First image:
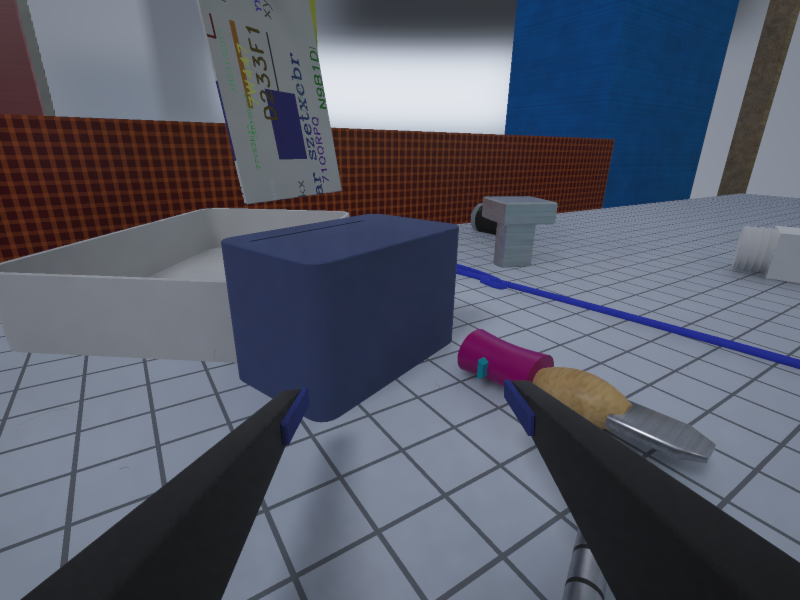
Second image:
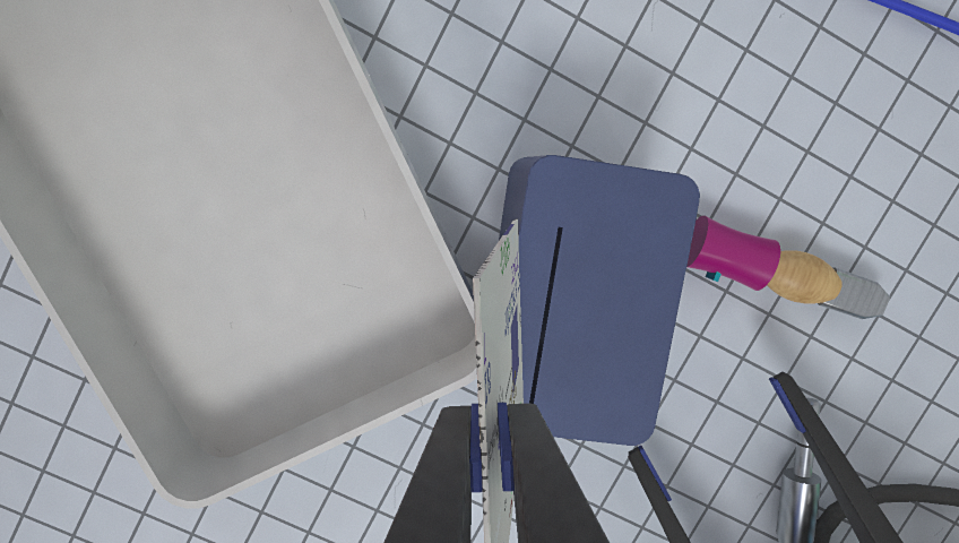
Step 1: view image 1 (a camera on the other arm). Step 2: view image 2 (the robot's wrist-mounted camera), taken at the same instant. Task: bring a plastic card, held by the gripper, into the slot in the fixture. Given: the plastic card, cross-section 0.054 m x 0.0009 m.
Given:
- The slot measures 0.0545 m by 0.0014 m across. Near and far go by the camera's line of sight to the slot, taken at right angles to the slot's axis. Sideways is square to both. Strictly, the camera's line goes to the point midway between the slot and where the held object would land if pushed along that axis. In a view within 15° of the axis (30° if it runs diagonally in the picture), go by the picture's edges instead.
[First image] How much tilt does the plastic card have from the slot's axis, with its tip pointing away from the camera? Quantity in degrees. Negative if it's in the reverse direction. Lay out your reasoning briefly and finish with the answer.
If it were straight, the plastic card would be seen about 84° from end-on
It's seen about 90° from end-on
Its tail end leans 90 - 84 = 6° away from the camera, so its tip points toward the camera
=> -6
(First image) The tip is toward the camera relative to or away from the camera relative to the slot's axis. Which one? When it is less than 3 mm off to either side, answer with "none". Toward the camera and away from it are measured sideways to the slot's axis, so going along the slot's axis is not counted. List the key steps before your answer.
The first image: tip at (300, 196), slot at (314, 229)
The second image: tip at (519, 321), slot at (544, 322)
Let g be the gap along the axis, d the offset away from the first image's camera, and s the offset to the right in the first image
s ≈ -4.4 mm
In the first image it looks 12.3 mm out along the axis: 0.98 g + 0.18 d = 12.3
In the second image it looks -4.0 mm out along the axis: 0.29 g - 0.95 d - 0.13 s = -4.0
Solving: g = 11.0 mm, d = 8.2 mm
=> away
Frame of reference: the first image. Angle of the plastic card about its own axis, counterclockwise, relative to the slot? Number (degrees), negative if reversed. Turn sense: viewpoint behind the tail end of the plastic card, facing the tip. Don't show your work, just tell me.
+11
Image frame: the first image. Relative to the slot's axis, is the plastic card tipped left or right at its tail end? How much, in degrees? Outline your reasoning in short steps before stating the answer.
Tip at (300, 196)
50 mm back along its center line: (270, 49)
If it were straight, that would be at (290, 44)
The difference has a component of 20.7 px left
At about 3.05 px/mm, that's 20.7 / 3.05 = 6.8 mm
Its tail end leans asin(6.8 / 50) = 8° that way, so its tip points right
=> left, 8°
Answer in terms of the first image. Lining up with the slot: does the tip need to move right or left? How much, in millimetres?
right, 4.4 mm
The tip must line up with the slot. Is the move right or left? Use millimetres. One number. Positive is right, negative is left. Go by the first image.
+4.4
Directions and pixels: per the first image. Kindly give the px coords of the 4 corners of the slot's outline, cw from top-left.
(251, 240), (361, 220), (363, 221), (253, 241)
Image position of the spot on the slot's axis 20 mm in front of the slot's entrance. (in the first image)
(311, 173)
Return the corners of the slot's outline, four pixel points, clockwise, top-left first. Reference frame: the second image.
(557, 230), (562, 230), (532, 410), (527, 410)
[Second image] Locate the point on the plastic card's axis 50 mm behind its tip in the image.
(504, 385)
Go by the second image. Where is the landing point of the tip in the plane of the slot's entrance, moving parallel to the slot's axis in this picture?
(514, 311)
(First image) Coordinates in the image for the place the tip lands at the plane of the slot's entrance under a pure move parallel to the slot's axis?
(302, 226)
